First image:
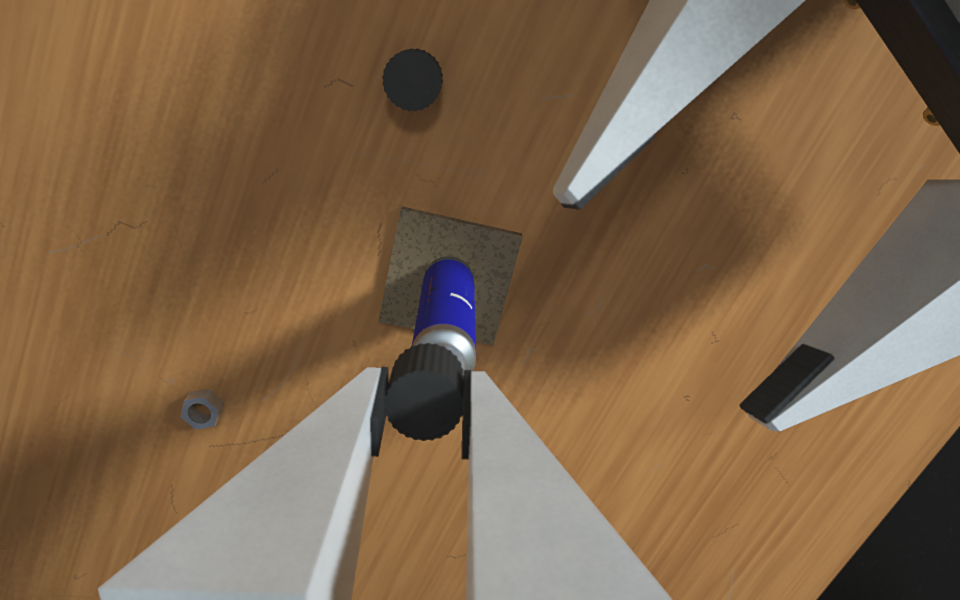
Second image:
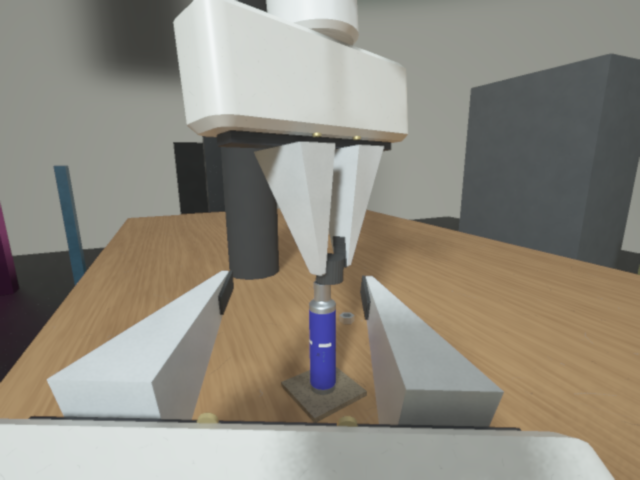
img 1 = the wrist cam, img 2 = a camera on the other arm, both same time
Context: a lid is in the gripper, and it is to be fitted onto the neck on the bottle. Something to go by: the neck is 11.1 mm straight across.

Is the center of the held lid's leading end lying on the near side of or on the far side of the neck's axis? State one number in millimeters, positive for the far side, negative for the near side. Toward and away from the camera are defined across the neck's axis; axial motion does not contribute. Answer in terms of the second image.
0
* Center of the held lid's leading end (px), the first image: (427, 376)
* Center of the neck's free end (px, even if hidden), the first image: (441, 385)
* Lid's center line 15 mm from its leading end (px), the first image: (424, 405)
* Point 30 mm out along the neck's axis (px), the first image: (436, 455)
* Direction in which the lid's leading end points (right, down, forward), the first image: [-0.01, -0.33, 0.94]
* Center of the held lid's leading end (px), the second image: (329, 279)
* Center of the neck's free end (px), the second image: (322, 282)
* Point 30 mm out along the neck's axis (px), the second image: (321, 236)
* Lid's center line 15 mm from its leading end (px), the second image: (330, 257)
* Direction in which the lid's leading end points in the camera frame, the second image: [-0.03, 0.97, 0.25]
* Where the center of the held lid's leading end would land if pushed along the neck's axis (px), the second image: (329, 281)
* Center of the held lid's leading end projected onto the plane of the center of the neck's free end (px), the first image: (428, 373)

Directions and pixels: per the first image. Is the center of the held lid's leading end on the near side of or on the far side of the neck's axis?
Near side
